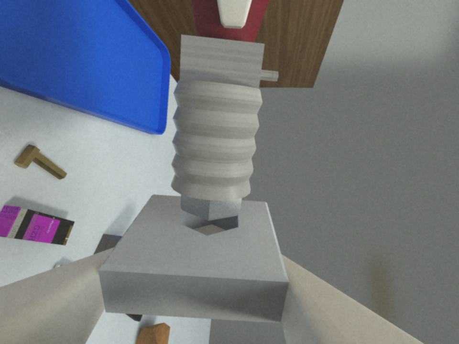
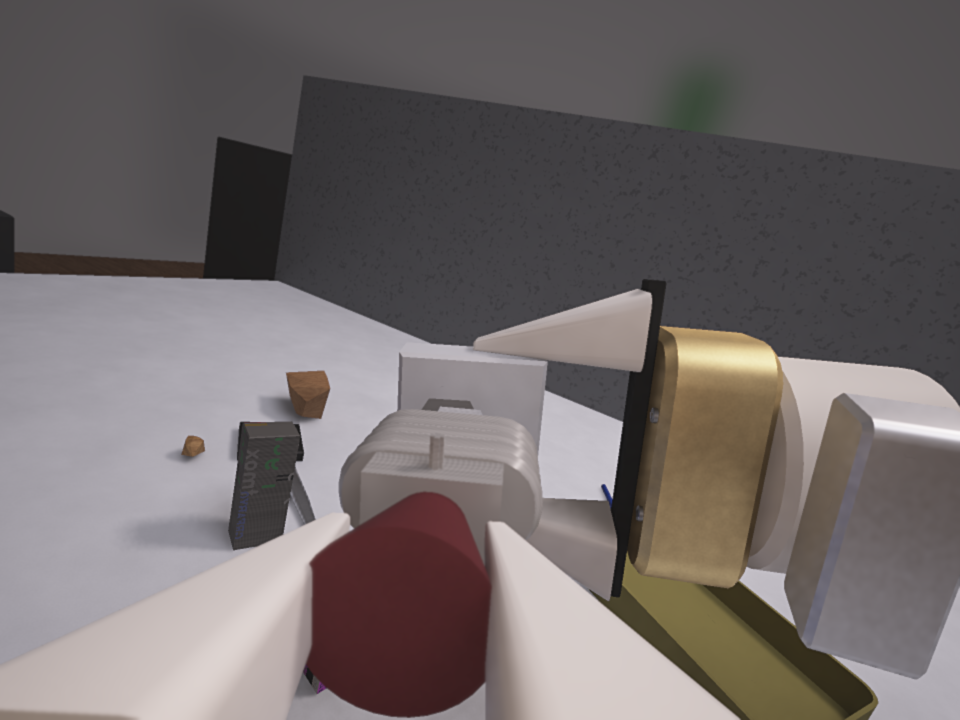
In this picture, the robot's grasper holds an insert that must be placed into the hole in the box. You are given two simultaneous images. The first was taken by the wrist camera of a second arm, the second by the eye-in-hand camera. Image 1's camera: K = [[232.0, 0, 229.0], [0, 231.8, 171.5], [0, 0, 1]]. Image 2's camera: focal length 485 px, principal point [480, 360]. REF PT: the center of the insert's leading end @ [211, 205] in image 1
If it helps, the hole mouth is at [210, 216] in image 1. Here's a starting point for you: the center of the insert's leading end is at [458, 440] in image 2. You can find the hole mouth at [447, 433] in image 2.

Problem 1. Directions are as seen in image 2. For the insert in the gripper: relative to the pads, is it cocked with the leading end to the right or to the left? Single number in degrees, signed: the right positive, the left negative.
+5
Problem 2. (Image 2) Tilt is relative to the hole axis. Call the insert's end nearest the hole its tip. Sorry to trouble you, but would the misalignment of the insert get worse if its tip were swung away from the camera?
Yes
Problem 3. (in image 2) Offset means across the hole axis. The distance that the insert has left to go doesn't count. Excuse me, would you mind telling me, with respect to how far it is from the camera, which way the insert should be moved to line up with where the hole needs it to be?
Farther from the camera
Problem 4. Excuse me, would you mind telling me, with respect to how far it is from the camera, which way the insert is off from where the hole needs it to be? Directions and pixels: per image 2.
Too near the camera
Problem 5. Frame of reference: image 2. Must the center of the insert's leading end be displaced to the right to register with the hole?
no
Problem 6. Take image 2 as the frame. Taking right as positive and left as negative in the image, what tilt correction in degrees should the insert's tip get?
-5°
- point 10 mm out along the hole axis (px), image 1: [211, 195]
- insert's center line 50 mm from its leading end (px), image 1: [222, 73]
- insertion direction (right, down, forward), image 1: [-0.07, 0.93, 0.36]
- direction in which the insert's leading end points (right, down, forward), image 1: [-0.10, 0.95, 0.28]
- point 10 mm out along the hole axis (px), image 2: [445, 443]
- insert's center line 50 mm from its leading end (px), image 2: [433, 513]
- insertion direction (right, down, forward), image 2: [-0.01, -0.21, 0.98]
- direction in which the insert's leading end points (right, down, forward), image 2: [0.07, -0.17, 0.98]
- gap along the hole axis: 7.3 mm
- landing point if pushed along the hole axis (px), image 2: [459, 432]
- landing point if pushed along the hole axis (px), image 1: [210, 221]
